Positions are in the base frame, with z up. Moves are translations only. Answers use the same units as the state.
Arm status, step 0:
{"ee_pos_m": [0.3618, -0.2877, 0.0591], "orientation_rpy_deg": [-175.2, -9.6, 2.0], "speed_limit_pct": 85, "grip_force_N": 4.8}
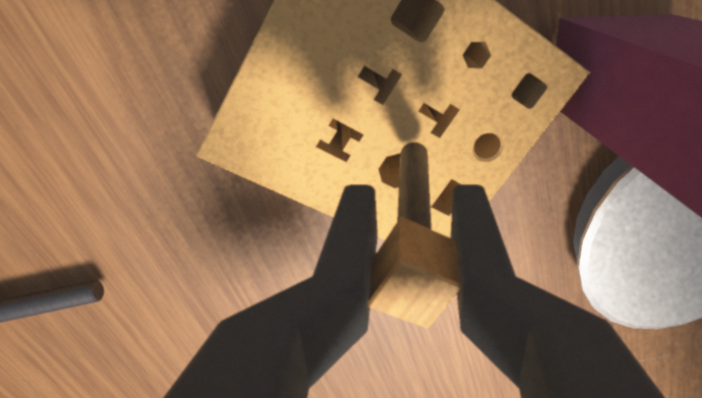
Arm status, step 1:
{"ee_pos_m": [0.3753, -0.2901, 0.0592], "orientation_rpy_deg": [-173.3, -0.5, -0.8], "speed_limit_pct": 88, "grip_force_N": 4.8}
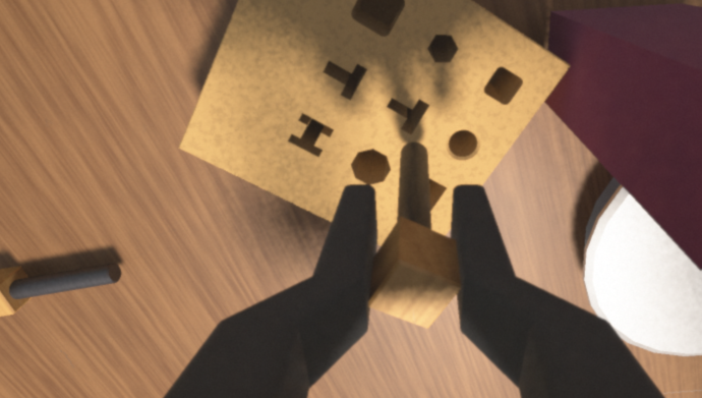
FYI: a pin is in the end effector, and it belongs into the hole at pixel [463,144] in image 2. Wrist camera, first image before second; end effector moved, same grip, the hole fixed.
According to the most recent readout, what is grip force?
4.8 N
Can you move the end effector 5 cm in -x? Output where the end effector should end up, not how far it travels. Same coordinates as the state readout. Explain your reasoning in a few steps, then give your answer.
Now at [0.3753, -0.2901, 0.0592]
Move by [-0.0500, 0.0000, 0.0000]
x: 0.3753 - 0.0500 = 0.3253
y: -0.2901 + 0.0000 = -0.2901
z: 0.0592 + 0.0000 = 0.0592
Final answer: [0.3253, -0.2901, 0.0592]
